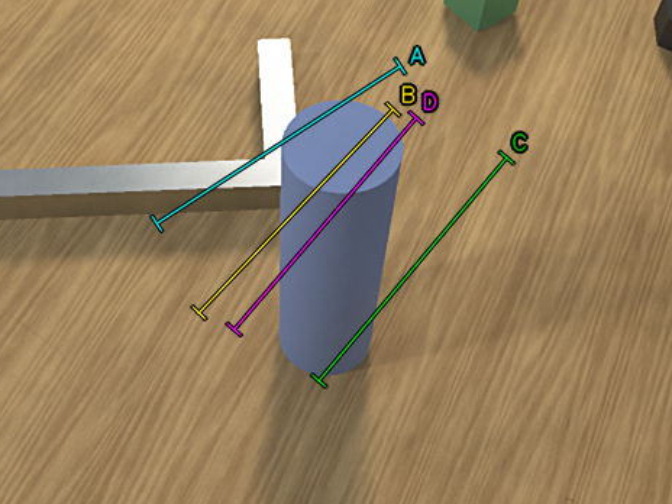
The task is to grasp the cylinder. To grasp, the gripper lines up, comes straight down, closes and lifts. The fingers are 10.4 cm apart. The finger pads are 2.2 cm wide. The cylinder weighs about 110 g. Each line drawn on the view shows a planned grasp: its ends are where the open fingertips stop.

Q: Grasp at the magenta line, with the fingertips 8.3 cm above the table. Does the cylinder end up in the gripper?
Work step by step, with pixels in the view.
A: Open fingertips: [234, 329] and [416, 117]
Way in: clear.
The fingers overlap it by 3.1 cm from their tips.
Width at the pads: 3.6 cm
Once gripped, the pads press on it head-on.
Weight: about 110 g
Center of mass: [332, 253], 0.1 cm horizontally from the middle of where it's gripped
The pads can hold that.
Answer: Yes.
